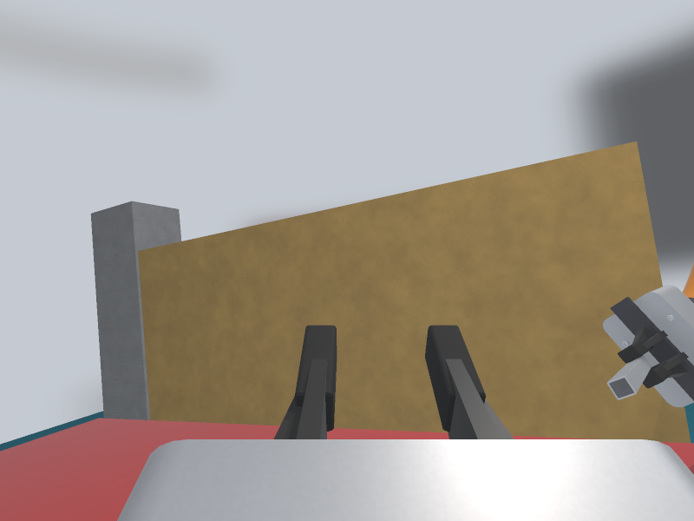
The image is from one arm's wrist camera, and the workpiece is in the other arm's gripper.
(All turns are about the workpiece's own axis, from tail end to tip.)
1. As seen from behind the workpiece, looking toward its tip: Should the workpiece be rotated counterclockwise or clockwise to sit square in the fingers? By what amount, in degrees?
Clockwise, 7°
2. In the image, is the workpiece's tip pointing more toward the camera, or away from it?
Toward
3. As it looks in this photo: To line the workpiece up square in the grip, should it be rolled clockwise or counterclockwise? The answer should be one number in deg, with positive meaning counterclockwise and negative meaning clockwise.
7
